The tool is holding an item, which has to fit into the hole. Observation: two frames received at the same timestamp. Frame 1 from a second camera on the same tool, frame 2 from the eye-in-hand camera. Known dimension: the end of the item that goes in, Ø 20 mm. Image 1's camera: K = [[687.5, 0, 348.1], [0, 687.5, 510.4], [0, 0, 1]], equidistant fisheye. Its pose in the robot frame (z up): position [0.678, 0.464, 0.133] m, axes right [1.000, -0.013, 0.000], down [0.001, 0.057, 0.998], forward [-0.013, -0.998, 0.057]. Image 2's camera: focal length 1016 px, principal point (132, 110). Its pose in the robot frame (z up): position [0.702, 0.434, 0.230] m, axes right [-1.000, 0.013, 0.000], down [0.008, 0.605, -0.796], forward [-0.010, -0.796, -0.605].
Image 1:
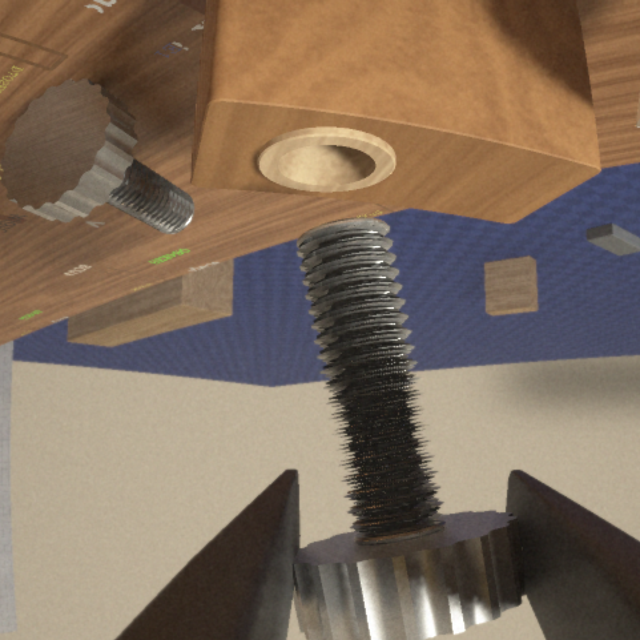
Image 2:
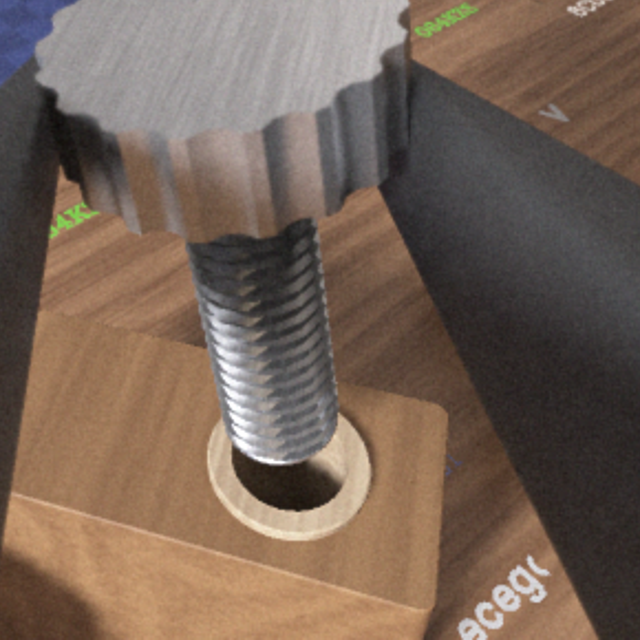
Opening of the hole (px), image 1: (326, 166)
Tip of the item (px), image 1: (341, 232)
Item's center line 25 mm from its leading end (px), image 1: (365, 348)
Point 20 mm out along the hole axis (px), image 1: (325, 250)
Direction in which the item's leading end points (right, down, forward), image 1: [-0.19, -0.98, -0.10]
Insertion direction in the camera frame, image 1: [0.00, -1.00, -0.06]
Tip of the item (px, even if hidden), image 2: (281, 418)
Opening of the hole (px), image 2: (289, 458)
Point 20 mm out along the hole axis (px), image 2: (299, 390)
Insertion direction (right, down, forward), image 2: [0.00, 0.80, 0.60]
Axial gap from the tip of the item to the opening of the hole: 17.4 mm
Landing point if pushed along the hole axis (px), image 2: (273, 477)
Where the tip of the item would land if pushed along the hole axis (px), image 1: (342, 158)
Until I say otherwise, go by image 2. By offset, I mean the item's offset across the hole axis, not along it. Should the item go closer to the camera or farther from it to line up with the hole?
Farther
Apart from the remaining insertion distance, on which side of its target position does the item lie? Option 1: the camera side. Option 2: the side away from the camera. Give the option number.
1
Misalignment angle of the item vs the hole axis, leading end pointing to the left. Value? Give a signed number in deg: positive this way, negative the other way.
-11
